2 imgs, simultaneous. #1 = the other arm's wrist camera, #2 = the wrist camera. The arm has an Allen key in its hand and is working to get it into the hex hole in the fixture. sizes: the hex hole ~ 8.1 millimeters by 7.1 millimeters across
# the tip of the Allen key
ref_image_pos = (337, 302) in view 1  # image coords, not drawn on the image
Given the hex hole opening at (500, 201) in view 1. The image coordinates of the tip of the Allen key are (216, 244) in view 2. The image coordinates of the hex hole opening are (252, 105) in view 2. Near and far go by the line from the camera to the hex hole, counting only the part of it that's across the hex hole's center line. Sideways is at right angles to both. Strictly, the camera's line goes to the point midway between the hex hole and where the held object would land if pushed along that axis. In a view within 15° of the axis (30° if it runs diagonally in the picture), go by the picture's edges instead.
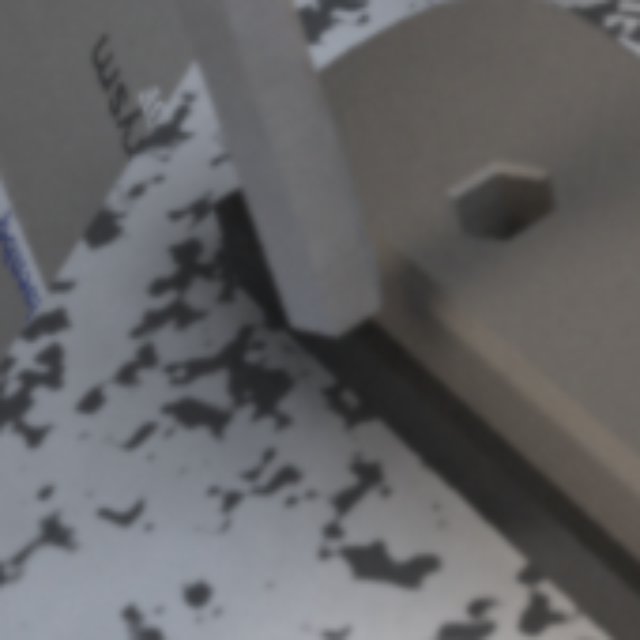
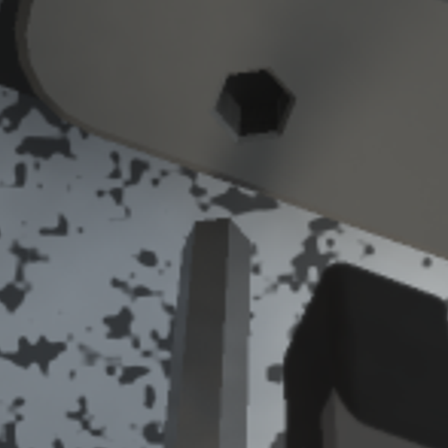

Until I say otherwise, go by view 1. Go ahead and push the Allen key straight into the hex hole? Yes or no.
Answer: No. Move the Allen key 13.4 mm right and 7.9 mm farther from the camera. Then push it straight in.

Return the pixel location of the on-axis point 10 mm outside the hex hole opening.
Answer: (477, 106)

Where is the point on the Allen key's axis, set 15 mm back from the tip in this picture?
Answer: (289, 159)

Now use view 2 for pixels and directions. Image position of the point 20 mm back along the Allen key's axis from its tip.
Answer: (210, 343)

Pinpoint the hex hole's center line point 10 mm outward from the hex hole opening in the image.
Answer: (250, 142)

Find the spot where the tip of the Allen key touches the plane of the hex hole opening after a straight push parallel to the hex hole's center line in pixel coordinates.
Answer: (217, 236)

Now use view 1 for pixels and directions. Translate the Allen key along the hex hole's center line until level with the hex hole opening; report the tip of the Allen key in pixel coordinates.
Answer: (343, 321)

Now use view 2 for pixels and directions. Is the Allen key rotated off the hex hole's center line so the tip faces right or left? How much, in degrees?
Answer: 1° left

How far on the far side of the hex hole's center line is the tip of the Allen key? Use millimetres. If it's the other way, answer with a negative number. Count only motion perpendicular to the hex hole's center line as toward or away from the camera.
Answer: 15.3
